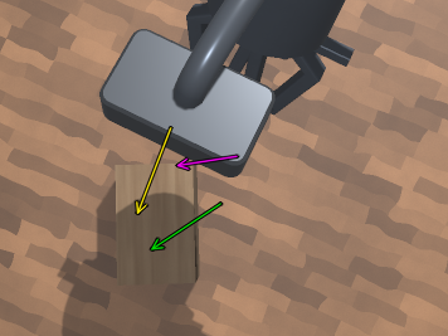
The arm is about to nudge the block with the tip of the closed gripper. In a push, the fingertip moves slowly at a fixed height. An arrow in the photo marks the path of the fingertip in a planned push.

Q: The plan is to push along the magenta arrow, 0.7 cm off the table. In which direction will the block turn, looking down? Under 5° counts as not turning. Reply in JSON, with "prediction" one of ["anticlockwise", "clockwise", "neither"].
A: {"prediction": "anticlockwise"}
